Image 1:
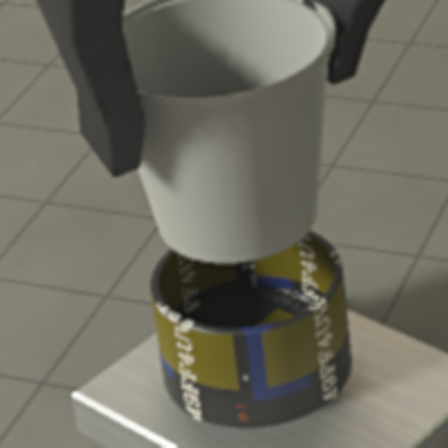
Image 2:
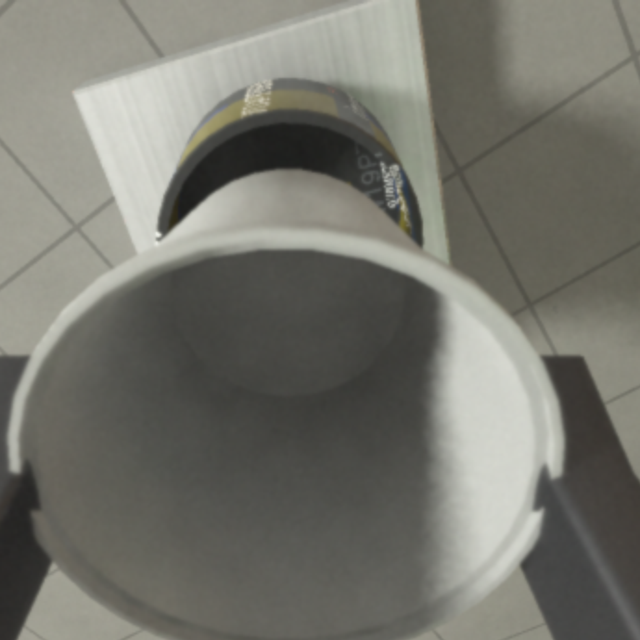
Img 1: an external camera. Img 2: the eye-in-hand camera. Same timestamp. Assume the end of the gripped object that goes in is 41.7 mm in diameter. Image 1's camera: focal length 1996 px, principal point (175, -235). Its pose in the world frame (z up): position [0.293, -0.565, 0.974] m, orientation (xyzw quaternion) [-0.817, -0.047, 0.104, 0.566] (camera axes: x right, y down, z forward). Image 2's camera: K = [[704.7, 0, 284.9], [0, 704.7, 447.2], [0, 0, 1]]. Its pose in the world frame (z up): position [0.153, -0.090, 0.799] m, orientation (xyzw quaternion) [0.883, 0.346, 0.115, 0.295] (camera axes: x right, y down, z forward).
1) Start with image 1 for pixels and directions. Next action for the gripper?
It's lined up and straight, so guide it straight in.
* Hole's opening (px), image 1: (246, 273)
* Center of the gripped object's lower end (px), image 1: (237, 215)
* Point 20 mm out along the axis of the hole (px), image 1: (238, 208)
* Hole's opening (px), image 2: (289, 254)
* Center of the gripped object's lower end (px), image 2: (288, 295)
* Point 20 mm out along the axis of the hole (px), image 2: (290, 299)
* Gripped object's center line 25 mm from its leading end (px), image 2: (287, 370)
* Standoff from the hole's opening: 18.2 mm
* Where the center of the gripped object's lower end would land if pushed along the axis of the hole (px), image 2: (287, 254)
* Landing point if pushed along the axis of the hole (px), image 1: (245, 274)
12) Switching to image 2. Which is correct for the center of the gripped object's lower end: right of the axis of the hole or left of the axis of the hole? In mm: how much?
0.4 mm left
